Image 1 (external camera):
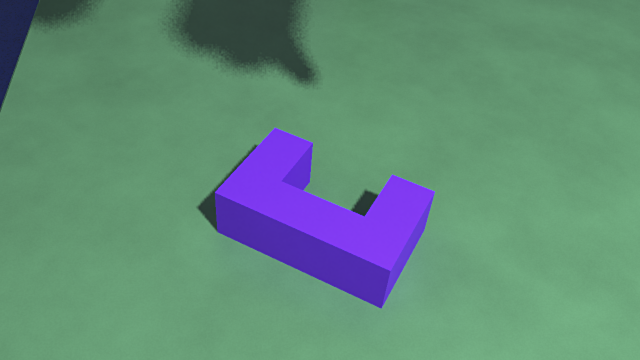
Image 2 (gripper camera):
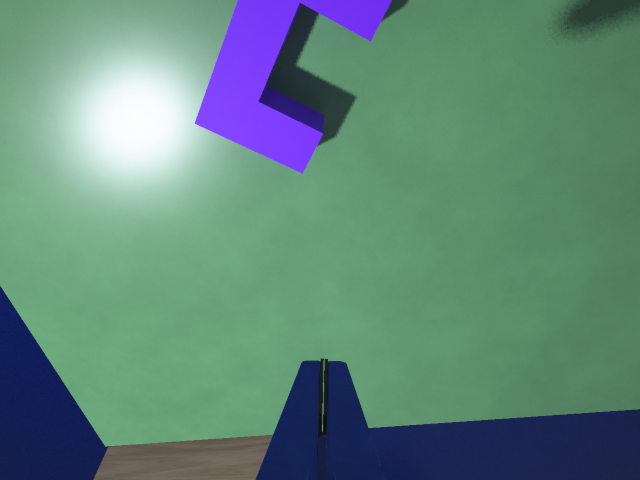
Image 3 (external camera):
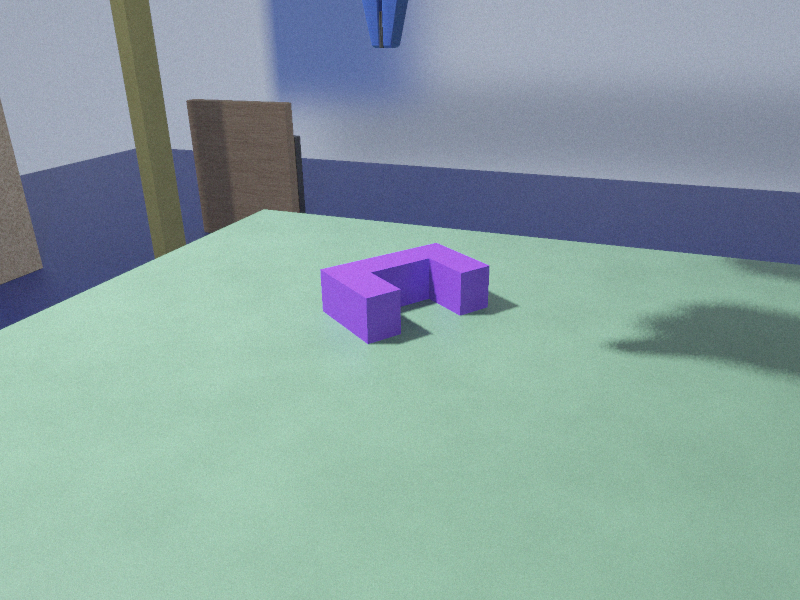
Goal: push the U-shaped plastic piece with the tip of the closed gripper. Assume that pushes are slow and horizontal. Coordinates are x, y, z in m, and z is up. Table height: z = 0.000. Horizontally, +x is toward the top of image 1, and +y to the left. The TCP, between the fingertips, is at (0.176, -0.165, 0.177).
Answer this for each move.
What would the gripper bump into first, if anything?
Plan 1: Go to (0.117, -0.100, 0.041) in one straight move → Nothing
